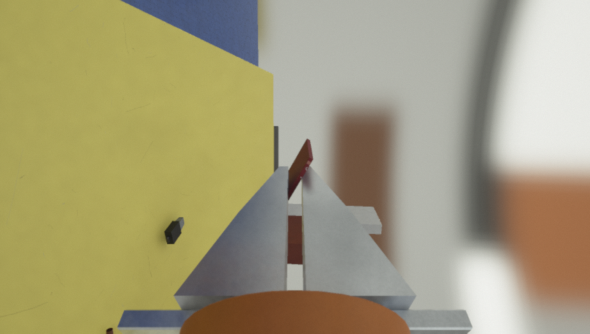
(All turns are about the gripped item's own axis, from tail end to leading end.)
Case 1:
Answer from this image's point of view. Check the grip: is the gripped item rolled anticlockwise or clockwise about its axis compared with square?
clockwise
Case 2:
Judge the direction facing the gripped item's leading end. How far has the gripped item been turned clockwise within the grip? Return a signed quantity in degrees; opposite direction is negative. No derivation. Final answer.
-28
